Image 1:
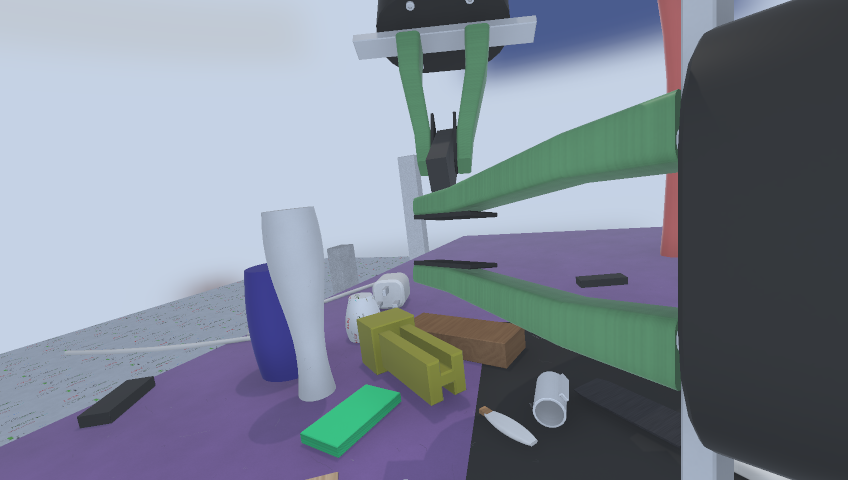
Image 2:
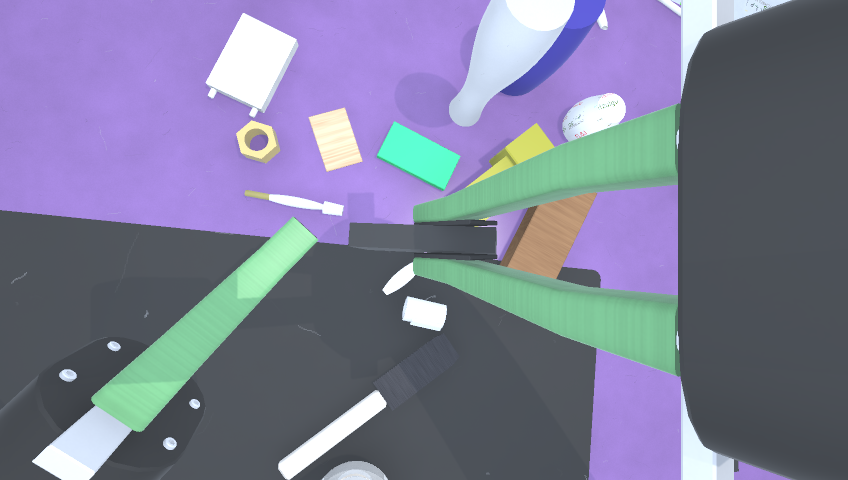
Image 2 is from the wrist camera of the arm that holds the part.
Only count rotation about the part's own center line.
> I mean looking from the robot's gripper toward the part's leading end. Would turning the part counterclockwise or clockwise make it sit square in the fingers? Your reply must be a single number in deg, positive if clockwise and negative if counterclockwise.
-5
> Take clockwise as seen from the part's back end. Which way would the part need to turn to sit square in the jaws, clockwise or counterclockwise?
counterclockwise
